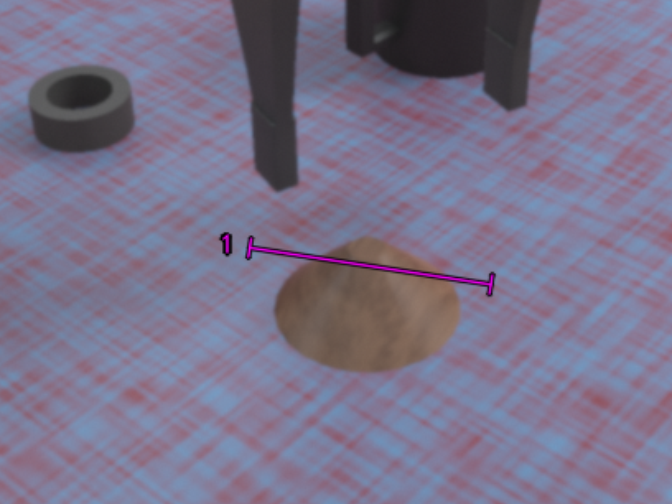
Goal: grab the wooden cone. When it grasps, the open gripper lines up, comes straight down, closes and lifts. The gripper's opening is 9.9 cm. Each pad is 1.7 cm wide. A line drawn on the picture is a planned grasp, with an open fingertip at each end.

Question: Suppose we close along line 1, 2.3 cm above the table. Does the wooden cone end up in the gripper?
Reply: No
